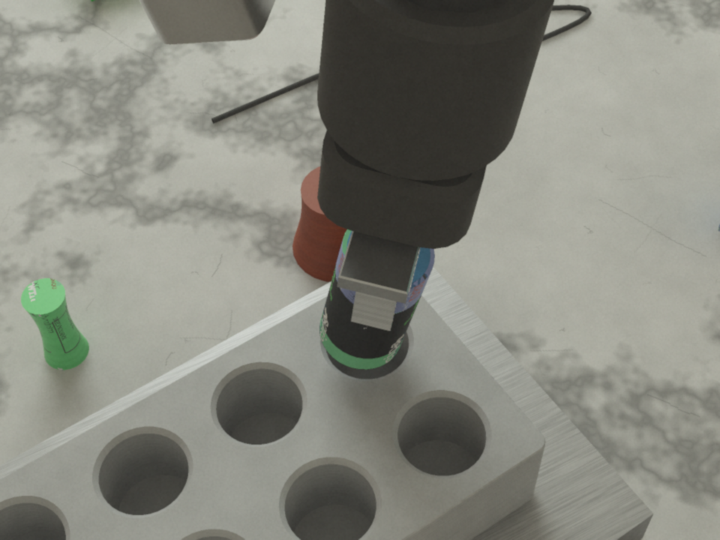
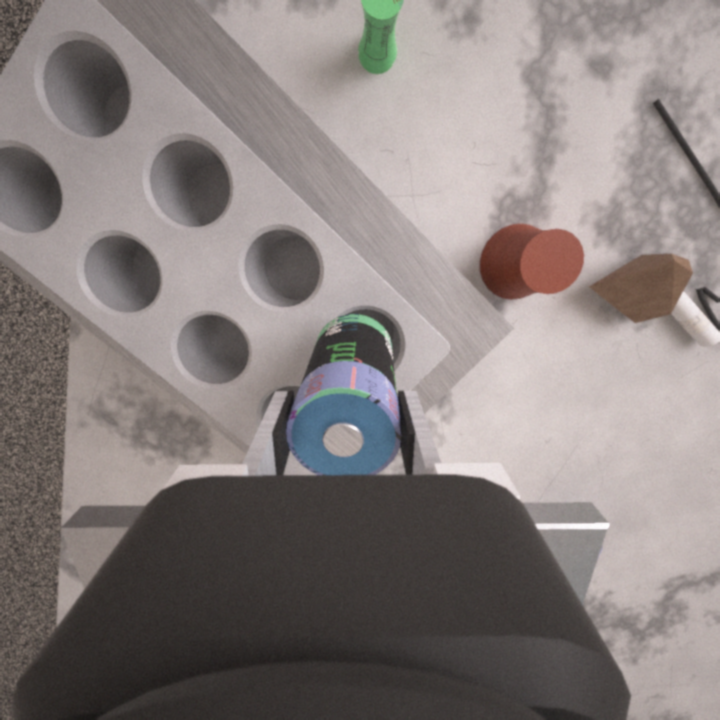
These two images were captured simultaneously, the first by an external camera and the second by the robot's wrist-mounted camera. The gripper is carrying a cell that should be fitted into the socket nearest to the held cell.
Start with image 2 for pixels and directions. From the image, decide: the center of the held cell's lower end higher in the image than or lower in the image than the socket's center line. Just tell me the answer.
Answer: higher

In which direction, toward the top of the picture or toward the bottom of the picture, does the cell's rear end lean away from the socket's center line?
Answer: down

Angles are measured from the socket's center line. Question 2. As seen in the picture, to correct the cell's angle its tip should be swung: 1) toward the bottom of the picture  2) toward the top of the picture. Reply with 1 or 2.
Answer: 1

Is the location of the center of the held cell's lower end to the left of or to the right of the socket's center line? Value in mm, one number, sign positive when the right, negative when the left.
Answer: -5.0

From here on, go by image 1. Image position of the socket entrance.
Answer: (367, 340)

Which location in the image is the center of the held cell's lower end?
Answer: (360, 332)

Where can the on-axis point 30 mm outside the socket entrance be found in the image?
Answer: (365, 298)

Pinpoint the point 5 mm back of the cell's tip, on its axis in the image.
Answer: (362, 326)

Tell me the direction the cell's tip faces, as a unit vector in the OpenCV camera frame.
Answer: [-0.16, 0.51, 0.84]

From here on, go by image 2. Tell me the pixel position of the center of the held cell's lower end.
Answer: (353, 349)

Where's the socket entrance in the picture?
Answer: (365, 346)

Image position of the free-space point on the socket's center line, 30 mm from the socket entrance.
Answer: (366, 362)

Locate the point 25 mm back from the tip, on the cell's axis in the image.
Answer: (350, 377)

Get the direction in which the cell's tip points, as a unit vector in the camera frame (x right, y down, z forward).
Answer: [0.03, -0.44, 0.90]

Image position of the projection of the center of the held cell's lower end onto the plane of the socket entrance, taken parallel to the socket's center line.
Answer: (354, 343)

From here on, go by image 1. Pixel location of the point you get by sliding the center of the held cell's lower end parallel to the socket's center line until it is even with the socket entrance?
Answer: (361, 350)

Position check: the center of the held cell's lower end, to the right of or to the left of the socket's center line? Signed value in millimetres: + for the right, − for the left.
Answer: -2.4
